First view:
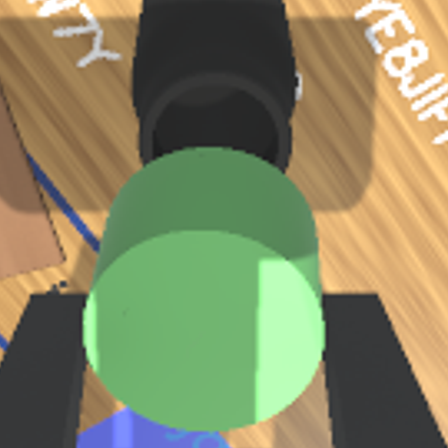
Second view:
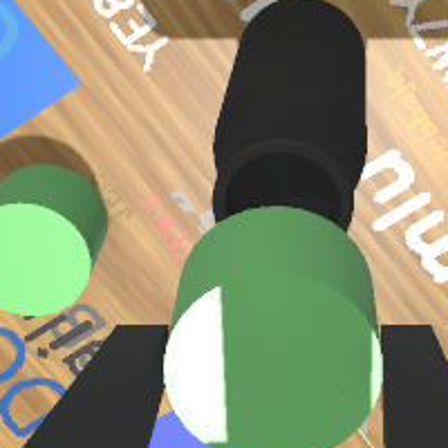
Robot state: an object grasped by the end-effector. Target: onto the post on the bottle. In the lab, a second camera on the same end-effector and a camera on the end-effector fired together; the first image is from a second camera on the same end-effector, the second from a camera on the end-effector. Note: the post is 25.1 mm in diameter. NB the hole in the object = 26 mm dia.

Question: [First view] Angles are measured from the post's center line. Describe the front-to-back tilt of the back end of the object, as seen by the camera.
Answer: Leaning away from the camera
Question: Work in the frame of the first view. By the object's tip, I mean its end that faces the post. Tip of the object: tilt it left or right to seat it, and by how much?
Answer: Left by 3°
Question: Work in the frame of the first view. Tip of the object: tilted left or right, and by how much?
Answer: Right by 3°
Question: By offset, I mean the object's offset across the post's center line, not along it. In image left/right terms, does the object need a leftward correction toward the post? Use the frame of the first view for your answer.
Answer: No
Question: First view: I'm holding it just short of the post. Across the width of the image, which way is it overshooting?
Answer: To the left.
